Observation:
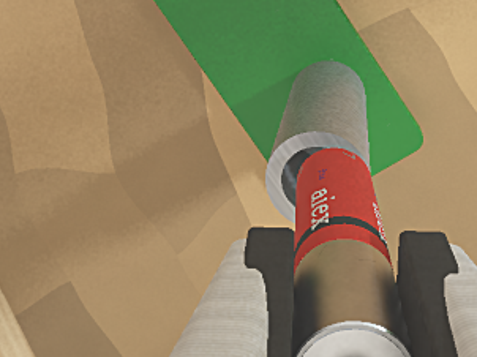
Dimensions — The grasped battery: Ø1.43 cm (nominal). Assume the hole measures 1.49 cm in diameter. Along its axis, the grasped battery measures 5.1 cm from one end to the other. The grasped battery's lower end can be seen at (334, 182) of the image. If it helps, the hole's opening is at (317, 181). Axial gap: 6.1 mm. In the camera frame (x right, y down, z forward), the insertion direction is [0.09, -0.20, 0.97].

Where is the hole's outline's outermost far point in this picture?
(314, 214)

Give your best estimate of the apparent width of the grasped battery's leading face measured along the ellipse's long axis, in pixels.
75

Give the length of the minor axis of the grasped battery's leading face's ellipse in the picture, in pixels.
69

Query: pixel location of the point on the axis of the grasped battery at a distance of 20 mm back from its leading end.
(339, 237)

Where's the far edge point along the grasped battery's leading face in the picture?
(330, 216)

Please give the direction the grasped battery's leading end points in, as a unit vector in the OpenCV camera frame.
[0.02, -0.19, 0.98]

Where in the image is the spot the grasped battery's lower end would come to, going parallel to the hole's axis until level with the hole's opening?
(334, 168)

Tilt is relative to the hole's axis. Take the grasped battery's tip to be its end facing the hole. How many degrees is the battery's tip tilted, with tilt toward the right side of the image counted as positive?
-4°

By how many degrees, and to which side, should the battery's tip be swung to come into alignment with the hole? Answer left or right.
4 degrees, right

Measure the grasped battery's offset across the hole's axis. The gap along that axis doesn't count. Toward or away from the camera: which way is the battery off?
Toward the camera

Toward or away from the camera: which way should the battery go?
Away from the camera

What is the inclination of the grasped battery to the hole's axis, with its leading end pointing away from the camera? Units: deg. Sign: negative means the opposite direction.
1
